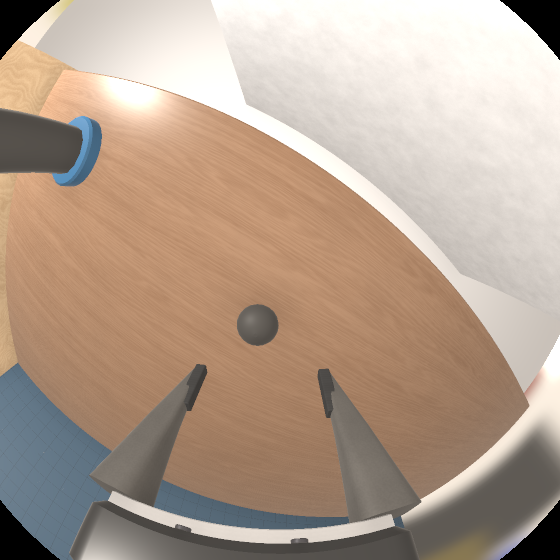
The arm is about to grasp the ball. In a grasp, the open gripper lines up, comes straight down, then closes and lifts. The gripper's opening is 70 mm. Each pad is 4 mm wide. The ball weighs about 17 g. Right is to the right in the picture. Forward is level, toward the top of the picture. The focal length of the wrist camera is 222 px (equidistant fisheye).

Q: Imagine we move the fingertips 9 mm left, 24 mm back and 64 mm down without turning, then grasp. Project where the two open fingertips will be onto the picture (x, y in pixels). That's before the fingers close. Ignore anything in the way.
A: [221, 346] and [296, 348]

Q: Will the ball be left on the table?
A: Yes

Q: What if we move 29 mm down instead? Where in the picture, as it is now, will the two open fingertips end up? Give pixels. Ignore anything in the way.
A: [217, 345] and [312, 348]

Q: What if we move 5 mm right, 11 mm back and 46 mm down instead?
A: [229, 345] and [314, 347]
